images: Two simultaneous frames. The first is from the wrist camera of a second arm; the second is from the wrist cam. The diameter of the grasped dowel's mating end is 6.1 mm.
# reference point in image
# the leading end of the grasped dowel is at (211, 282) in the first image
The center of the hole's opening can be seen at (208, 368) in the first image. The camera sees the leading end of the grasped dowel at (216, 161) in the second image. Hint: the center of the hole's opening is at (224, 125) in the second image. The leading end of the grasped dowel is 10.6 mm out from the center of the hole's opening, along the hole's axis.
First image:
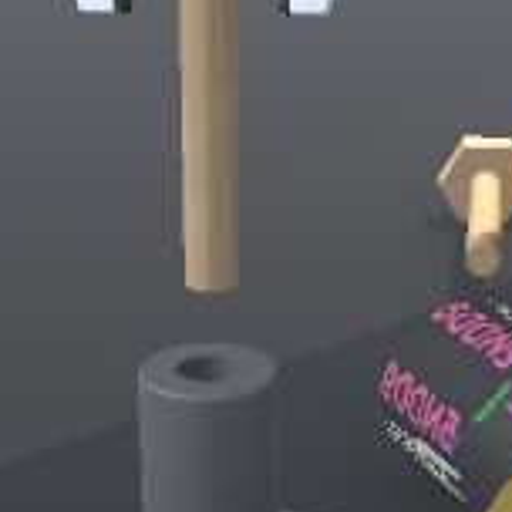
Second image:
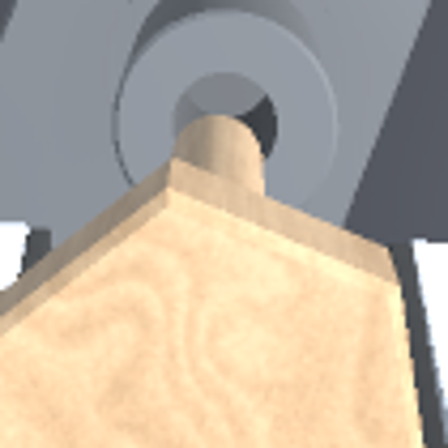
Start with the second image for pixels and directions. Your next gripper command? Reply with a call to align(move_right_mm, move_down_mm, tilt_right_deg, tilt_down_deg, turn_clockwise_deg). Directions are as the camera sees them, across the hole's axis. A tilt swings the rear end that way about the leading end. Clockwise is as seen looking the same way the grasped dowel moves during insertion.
align(0.5, -0.4, 0, 0, 0)
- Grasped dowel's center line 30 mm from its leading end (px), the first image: (208, 20)
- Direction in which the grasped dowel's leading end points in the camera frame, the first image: [0.04, 0.92, 0.39]
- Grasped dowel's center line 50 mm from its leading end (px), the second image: (202, 422)
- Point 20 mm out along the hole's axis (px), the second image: (223, 186)
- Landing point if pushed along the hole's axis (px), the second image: (217, 131)
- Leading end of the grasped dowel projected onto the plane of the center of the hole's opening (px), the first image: (213, 367)
